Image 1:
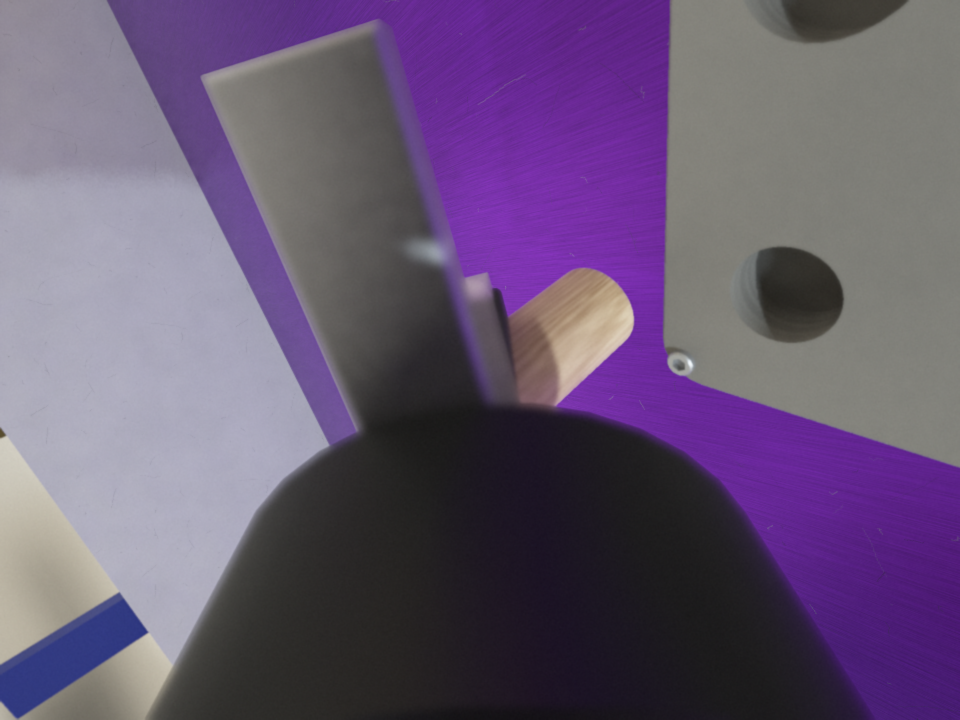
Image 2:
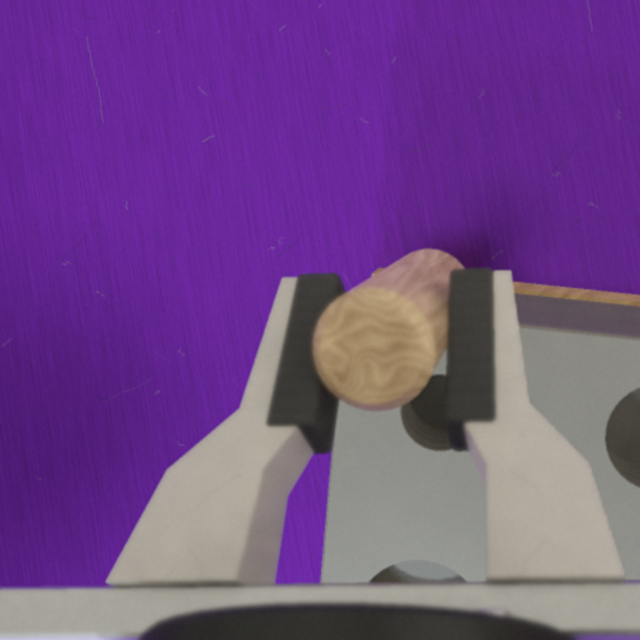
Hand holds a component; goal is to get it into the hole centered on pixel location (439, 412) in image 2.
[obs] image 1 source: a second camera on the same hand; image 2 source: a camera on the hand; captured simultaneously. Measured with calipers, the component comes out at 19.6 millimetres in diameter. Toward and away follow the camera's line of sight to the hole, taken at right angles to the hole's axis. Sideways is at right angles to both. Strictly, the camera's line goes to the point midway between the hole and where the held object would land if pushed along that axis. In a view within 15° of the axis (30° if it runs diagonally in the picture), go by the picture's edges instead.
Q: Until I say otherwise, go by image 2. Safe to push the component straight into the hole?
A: Not yet. Swing the component's rear end 3° to the right, pivoting on its tip. Move the component 12.6 mm to the right and 31.3 mm away from the viewer. Then slide it straight in.
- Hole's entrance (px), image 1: [782, 296]
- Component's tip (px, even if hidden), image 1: [598, 304]
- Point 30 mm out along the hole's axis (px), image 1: [709, 373]
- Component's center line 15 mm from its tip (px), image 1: [557, 338]
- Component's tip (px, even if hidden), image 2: [430, 289]
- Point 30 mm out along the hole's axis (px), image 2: [425, 465]
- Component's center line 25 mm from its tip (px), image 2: [408, 313]
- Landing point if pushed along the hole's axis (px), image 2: [435, 281]
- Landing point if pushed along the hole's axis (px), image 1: [627, 283]
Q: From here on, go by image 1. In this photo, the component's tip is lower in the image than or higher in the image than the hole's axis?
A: Higher
